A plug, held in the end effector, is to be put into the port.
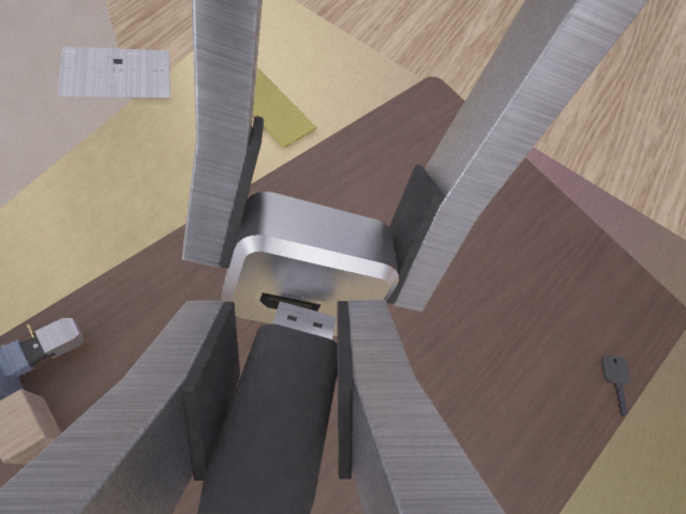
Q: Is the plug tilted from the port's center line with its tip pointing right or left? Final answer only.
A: right
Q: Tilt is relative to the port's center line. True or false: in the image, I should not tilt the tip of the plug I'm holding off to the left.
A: False
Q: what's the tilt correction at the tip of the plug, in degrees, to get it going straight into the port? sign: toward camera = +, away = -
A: +4°
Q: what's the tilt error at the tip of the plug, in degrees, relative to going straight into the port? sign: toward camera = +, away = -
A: -4°
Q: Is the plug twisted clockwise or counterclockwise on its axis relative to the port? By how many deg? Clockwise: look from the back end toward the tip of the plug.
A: counterclockwise, 7 deg
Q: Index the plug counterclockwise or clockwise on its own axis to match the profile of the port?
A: clockwise
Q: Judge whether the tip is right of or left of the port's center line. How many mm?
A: right, 4.3 mm
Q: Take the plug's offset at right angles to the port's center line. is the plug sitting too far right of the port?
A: yes
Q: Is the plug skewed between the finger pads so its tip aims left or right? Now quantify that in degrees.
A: right, 9 deg
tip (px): (306, 314)
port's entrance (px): (289, 304)
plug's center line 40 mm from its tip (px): (262, 478)
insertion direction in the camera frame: [-0.03, -0.70, 0.71]
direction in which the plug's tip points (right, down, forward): [0.14, -0.64, 0.76]
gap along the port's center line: 2.9 mm
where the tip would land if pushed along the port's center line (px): (307, 305)
